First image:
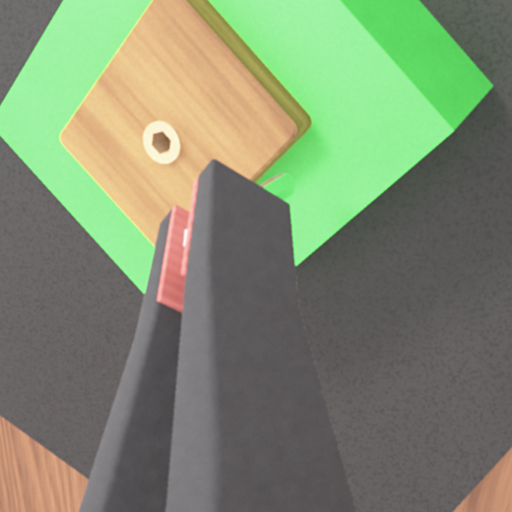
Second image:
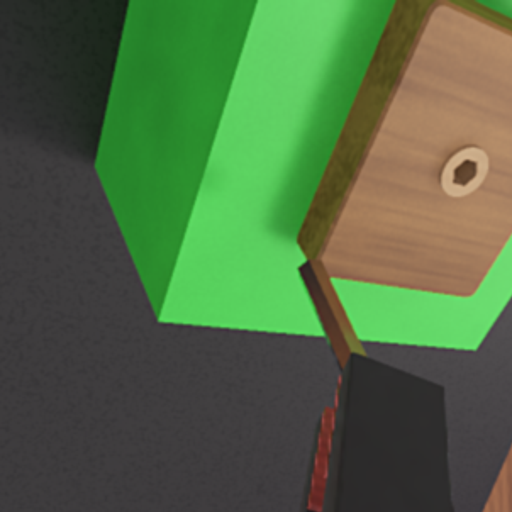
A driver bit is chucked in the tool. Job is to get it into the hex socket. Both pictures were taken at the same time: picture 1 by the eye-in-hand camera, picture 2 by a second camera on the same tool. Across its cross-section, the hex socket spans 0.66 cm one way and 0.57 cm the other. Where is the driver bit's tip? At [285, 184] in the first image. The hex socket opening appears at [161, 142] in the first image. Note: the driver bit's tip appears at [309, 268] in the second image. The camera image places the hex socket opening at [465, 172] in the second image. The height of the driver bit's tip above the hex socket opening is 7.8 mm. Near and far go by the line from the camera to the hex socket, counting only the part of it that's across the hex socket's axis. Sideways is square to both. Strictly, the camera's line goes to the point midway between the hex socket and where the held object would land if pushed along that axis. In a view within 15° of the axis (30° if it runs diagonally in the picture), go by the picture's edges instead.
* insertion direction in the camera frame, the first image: [0.41, -0.41, 0.81]
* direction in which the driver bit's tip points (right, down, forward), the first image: [0.35, -0.35, 0.87]
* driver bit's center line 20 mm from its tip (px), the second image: [344, 343]
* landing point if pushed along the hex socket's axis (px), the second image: [295, 244]
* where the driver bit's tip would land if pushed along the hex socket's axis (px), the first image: [297, 175]
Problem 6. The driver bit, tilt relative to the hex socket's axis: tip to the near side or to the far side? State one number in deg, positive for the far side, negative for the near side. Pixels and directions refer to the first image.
6
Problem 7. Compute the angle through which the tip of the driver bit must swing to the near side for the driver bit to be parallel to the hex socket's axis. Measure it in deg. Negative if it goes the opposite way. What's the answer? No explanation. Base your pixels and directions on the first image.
6
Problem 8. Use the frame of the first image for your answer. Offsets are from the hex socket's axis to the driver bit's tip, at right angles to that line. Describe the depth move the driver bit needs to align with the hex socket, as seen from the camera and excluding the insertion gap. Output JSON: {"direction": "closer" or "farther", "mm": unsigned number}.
{"direction": "farther", "mm": 31.3}
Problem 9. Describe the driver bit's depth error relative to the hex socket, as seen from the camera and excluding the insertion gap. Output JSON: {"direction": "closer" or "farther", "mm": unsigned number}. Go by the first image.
{"direction": "closer", "mm": 31.3}
